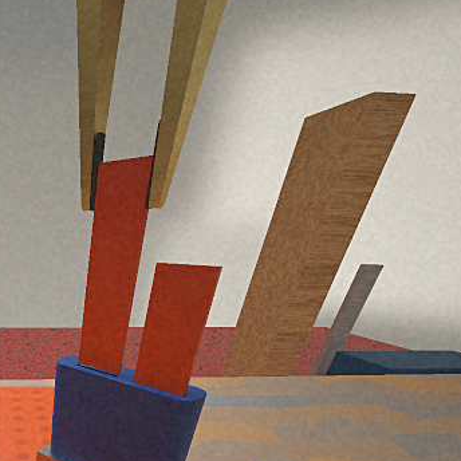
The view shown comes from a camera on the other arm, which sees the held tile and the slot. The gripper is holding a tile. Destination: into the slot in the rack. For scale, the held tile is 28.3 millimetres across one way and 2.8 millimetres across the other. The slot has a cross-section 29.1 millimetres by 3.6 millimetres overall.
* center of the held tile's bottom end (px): (98, 368)
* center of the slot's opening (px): (97, 369)
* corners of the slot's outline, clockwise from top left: (76, 364), (80, 363), (120, 375), (116, 376)
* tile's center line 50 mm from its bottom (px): (111, 271)
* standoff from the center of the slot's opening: 1.1 mm
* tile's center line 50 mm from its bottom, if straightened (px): (111, 271)
